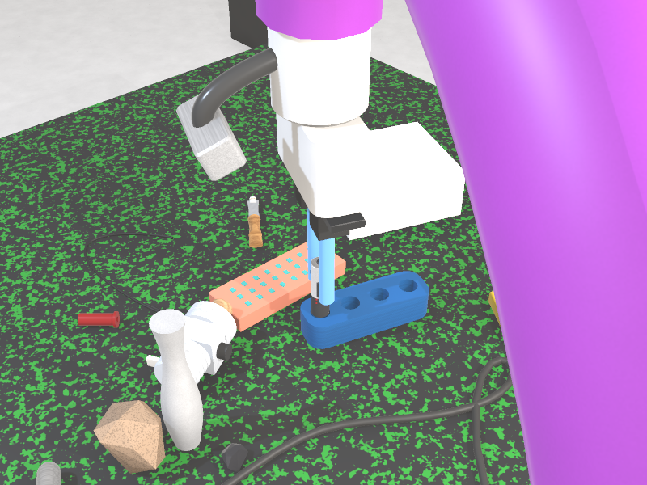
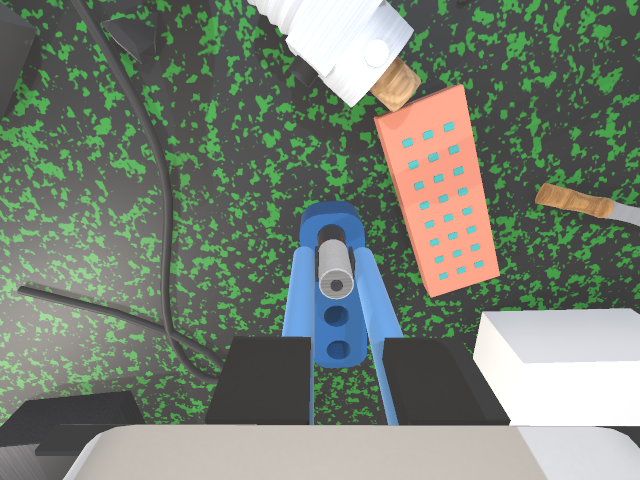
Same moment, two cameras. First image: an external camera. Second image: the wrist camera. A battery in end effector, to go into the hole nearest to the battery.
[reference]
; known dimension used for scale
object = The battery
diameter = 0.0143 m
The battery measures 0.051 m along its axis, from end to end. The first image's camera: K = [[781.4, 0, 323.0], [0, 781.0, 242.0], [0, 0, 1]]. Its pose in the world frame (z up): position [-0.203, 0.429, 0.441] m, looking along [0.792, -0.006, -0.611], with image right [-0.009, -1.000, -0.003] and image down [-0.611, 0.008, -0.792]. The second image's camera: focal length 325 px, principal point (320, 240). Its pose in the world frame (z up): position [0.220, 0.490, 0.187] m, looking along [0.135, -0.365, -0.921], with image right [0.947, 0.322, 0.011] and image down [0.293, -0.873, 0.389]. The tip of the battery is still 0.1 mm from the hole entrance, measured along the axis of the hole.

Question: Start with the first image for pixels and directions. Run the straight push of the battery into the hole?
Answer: Yes. It's lined up and straight, so slide it straight in.
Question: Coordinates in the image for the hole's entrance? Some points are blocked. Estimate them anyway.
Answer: (320, 311)
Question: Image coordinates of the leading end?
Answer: (320, 311)
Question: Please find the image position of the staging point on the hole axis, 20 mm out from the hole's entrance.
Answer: (320, 292)
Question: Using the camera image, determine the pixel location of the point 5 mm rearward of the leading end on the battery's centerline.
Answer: (320, 307)
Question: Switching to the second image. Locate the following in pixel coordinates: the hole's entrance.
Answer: (331, 237)
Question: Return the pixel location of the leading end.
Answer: (331, 237)
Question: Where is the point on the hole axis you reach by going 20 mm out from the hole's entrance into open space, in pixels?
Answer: (333, 252)
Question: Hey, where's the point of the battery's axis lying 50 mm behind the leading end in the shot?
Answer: (336, 284)
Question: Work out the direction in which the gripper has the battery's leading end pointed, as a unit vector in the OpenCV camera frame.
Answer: [-0.01, -0.39, 0.92]
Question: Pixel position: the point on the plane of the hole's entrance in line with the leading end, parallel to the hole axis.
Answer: (331, 237)
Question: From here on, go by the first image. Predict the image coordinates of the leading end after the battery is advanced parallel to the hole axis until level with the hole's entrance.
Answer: (320, 311)
